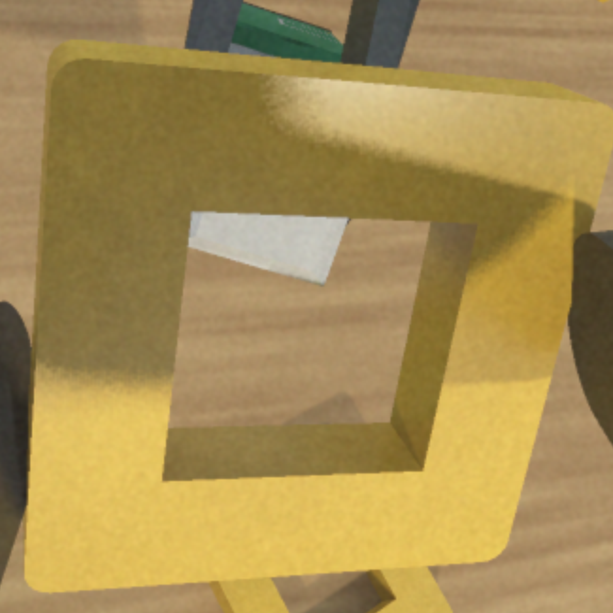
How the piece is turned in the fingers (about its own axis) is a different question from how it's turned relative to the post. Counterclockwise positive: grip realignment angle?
+15°
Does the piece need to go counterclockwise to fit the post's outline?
No
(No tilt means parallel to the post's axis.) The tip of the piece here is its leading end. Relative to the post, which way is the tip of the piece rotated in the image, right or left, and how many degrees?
Left, 13 degrees
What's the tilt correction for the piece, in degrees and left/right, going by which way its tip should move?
13° right
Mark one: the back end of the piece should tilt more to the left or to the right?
left
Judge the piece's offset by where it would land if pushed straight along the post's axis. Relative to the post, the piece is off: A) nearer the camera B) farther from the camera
B
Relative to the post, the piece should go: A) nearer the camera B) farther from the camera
A
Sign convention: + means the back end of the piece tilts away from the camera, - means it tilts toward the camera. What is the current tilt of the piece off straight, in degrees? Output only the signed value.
+6
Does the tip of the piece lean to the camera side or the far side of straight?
It leans to the camera side, by 6°.
